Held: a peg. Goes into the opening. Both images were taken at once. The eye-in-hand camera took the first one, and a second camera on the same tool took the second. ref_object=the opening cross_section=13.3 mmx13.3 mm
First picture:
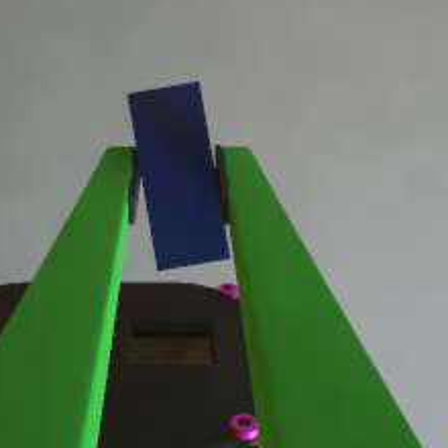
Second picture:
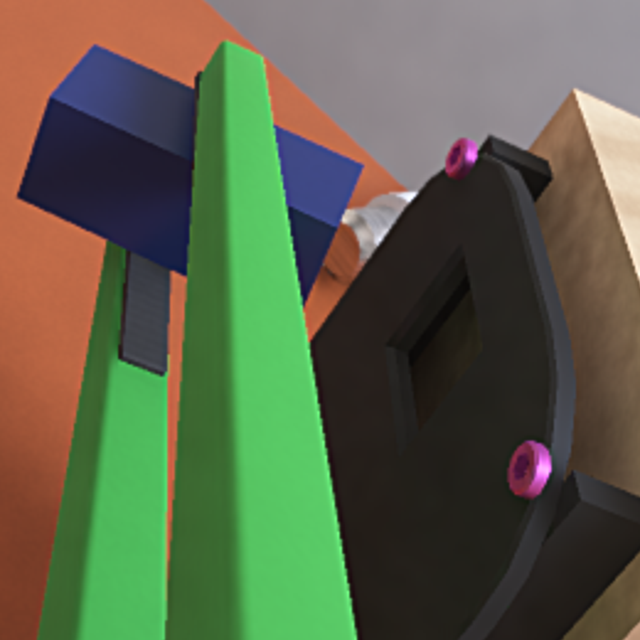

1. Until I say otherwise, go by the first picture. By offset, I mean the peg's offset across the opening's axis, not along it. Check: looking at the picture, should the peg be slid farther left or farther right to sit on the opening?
Farther left
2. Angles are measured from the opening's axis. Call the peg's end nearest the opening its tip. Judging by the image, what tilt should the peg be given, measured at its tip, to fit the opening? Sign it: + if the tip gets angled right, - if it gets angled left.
-10°
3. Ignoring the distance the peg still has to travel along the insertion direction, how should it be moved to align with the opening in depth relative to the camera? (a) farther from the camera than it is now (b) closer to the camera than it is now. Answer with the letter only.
b
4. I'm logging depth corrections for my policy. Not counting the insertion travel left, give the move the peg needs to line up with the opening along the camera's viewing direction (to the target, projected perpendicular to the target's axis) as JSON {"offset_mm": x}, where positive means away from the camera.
{"offset_mm": -3.1}
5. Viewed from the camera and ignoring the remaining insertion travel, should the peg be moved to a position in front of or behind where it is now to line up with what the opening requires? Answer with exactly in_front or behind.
in_front
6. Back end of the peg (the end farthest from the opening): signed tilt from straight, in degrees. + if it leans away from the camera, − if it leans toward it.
18°
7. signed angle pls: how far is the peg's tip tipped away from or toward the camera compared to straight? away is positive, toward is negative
-18°
